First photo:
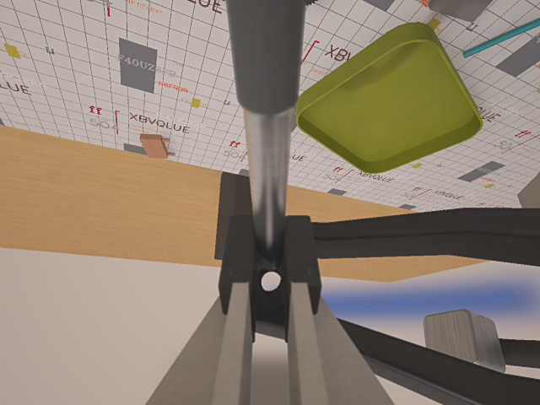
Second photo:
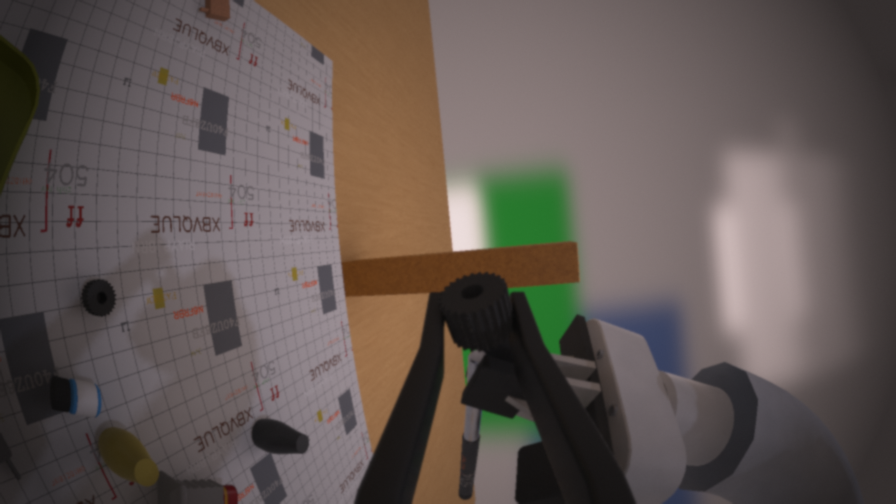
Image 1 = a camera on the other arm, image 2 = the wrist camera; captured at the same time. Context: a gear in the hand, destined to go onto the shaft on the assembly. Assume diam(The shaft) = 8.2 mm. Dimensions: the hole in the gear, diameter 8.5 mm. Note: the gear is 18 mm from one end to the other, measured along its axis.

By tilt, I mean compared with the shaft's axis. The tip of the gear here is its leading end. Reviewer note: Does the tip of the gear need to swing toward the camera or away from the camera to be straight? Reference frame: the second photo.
The tip needs to swing 2° toward the camera.
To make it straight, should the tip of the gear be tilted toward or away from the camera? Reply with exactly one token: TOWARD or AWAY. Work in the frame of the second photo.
TOWARD
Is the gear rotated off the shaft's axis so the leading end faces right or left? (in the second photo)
Right
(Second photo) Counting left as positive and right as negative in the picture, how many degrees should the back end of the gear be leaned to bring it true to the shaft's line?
-16°
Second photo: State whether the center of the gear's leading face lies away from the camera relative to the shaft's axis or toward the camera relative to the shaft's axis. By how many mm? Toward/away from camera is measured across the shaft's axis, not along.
Away, 0.6 mm
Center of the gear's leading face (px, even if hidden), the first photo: (268, 278)
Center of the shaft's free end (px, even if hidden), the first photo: (270, 259)
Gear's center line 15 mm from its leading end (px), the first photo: (271, 281)
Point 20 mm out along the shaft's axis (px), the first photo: (270, 281)
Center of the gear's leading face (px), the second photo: (483, 328)
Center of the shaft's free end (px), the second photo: (478, 356)
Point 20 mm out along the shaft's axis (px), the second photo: (481, 317)
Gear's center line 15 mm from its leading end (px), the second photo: (473, 298)
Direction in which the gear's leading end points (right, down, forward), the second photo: [0.28, 0.85, 0.44]
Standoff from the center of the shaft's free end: 14.3 mm
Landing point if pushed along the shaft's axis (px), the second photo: (481, 355)
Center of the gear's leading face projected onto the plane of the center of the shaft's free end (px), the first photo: (268, 262)
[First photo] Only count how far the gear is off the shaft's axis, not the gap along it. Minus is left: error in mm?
-0.7 mm
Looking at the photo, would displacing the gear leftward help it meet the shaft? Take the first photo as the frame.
No
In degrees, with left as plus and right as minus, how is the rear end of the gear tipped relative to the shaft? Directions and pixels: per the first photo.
-3°
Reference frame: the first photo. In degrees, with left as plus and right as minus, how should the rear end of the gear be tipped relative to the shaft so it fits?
+3°
